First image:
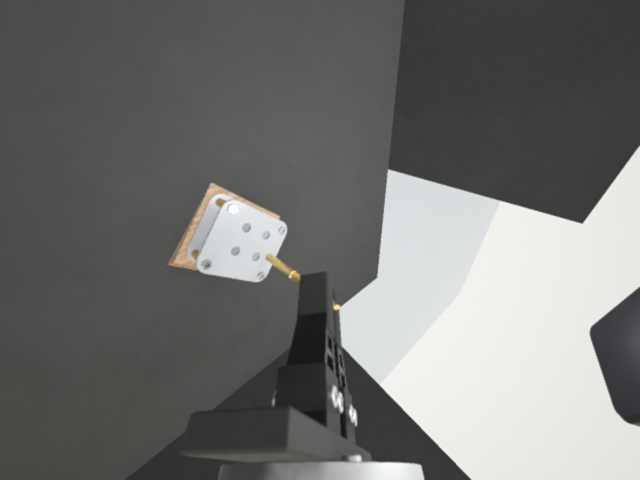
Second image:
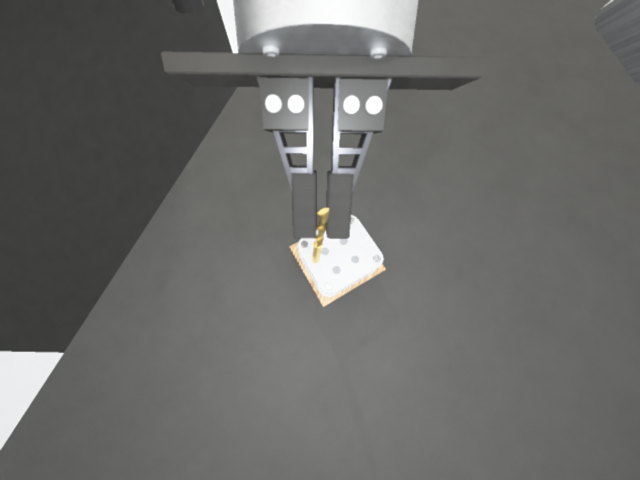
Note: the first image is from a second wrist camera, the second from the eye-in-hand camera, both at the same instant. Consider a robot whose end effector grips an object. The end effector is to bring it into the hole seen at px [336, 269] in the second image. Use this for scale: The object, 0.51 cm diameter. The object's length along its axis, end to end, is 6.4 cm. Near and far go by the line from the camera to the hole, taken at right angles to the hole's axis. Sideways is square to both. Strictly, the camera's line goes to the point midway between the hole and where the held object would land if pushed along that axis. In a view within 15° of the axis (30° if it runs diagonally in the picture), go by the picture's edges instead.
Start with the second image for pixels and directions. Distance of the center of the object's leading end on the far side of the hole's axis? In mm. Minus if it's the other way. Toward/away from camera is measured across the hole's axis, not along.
3.4

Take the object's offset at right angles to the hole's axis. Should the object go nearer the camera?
Yes

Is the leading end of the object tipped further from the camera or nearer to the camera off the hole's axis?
Nearer

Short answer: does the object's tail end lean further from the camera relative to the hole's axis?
Yes

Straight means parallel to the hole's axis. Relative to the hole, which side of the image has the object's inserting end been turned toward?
Left

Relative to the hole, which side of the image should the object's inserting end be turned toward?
Right

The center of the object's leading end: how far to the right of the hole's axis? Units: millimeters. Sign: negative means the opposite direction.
-15.0

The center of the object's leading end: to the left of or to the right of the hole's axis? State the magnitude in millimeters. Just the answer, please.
15.0 mm left
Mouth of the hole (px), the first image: (266, 235)
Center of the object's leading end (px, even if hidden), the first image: (268, 256)
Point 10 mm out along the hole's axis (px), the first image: (275, 240)
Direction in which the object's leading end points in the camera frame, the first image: [-0.65, -0.32, 0.69]
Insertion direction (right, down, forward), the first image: [-0.70, -0.32, 0.64]
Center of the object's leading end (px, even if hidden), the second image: (315, 260)
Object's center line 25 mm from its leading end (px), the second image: (317, 246)
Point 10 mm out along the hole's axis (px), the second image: (337, 266)
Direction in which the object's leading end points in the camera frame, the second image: [-0.07, 0.40, 0.91]
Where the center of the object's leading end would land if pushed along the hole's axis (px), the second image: (315, 260)
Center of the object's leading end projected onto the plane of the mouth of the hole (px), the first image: (268, 256)

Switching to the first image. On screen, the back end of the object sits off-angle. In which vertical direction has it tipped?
Down
